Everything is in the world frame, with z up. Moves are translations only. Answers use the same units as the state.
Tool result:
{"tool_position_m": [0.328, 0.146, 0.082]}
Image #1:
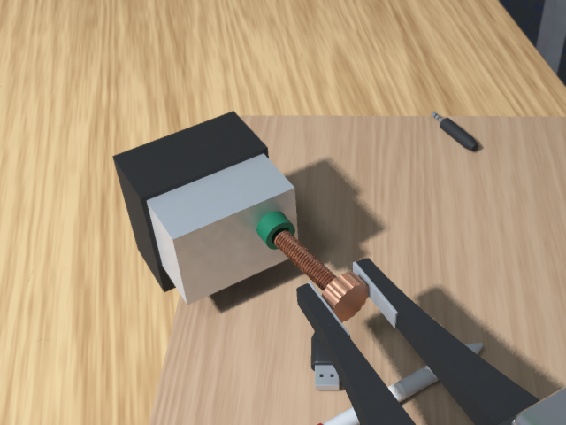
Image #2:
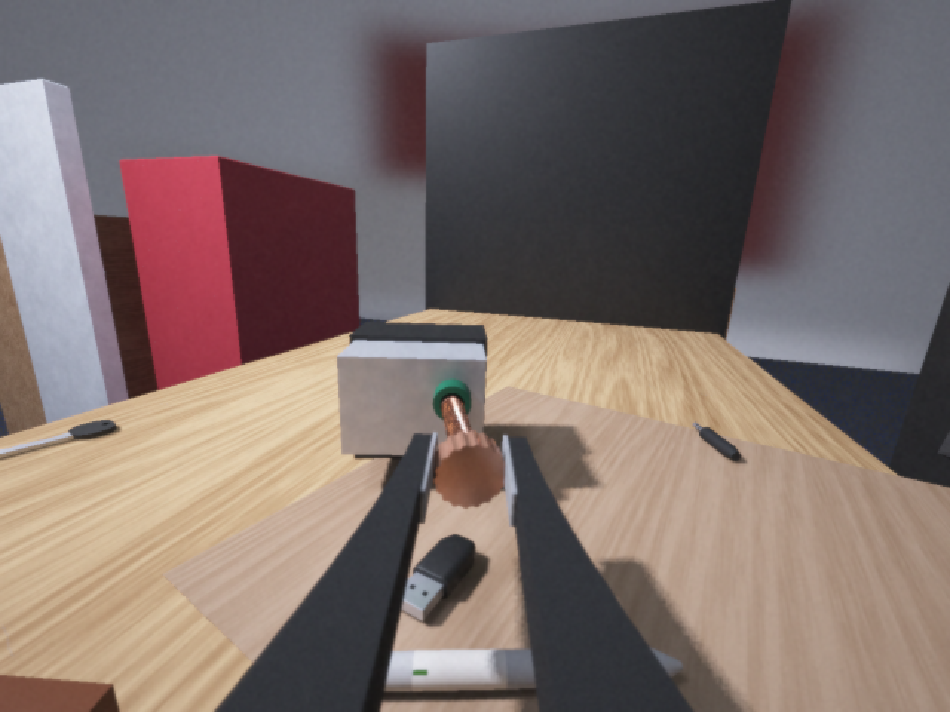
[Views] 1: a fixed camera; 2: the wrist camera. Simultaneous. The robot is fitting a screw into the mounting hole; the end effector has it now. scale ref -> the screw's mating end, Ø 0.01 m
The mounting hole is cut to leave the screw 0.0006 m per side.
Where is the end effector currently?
[0.328, 0.146, 0.082]
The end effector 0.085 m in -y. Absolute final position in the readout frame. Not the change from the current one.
[0.328, 0.061, 0.082]
